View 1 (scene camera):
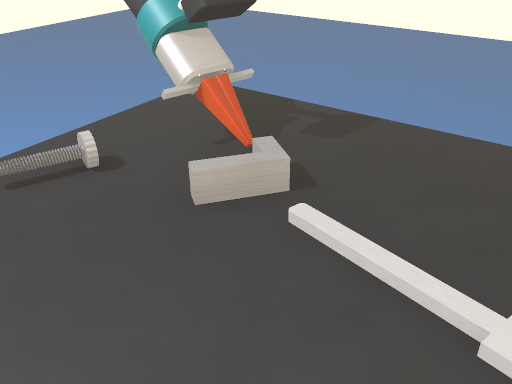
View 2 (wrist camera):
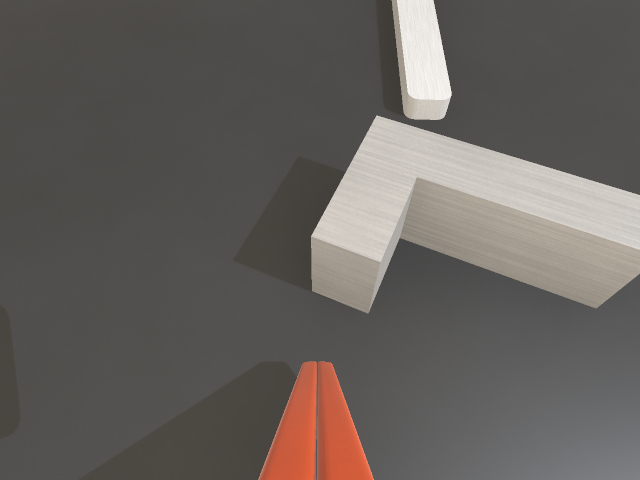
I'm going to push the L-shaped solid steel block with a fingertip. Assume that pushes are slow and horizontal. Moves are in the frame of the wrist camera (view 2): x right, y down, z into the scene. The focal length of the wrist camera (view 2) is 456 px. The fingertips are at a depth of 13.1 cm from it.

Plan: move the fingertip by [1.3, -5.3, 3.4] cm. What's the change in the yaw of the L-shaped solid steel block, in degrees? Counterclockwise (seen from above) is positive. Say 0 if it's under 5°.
-28

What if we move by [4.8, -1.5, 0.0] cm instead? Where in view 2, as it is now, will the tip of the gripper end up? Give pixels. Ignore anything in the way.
[486, 316]

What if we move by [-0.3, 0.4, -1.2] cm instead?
[305, 397]

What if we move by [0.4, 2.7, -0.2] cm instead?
[332, 467]
